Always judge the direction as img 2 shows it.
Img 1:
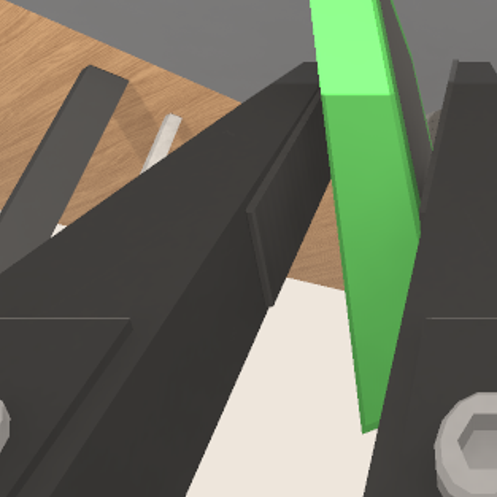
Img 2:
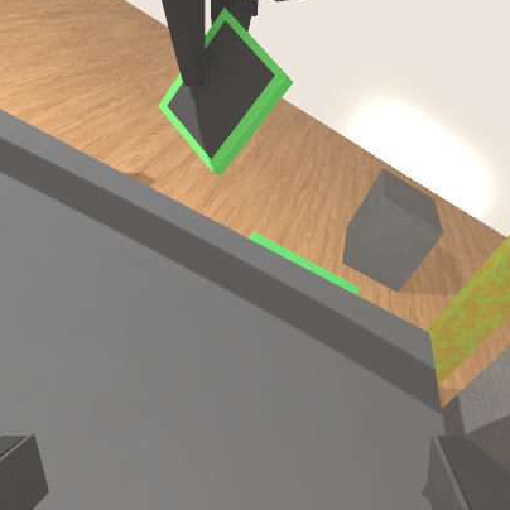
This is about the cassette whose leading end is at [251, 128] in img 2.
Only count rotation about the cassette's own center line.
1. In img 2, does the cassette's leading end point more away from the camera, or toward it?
Toward
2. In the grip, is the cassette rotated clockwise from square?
Yes
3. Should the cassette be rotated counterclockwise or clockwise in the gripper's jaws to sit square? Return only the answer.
Counterclockwise
